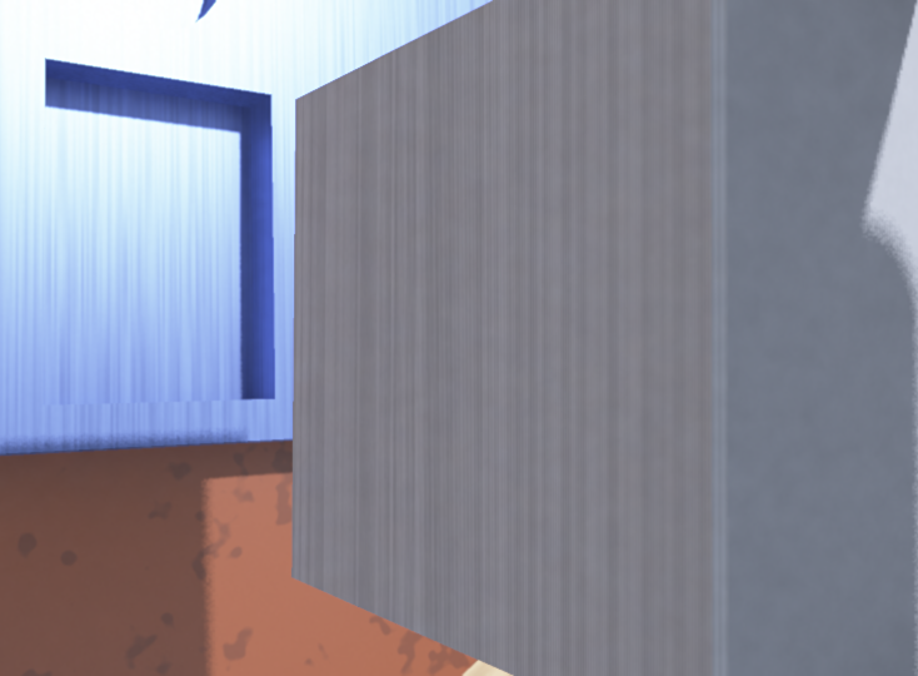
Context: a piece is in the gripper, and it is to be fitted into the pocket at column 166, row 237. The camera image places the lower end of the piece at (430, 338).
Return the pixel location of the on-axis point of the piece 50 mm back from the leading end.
(746, 331)
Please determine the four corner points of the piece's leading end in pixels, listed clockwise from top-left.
(298, 107), (544, 144), (543, 536), (295, 569)
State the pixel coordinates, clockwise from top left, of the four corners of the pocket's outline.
(44, 57), (271, 94), (275, 399), (43, 405)
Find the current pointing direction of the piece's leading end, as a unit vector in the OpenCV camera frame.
[-0.62, 0.02, 0.79]
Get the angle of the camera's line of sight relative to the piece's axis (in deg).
28.7°
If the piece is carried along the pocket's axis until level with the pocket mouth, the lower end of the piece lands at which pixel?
(235, 363)
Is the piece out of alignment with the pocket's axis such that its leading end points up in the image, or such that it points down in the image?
Up
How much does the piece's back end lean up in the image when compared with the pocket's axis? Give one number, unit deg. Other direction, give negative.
-2.6
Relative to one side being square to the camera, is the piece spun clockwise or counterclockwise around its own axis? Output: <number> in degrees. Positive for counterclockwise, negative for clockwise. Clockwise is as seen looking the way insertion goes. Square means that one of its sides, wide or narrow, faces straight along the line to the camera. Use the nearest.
-1.8
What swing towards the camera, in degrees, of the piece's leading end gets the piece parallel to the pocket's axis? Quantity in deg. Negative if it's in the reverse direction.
+1.4
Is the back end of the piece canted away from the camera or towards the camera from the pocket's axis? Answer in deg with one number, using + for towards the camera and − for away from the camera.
+1.4
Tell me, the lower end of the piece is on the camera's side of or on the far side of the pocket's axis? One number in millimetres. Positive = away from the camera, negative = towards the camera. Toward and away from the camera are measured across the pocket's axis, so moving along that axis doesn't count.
+4.2
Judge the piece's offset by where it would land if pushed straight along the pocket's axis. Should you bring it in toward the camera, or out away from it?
In toward the camera
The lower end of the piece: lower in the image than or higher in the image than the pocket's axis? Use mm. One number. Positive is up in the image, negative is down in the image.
-22.1
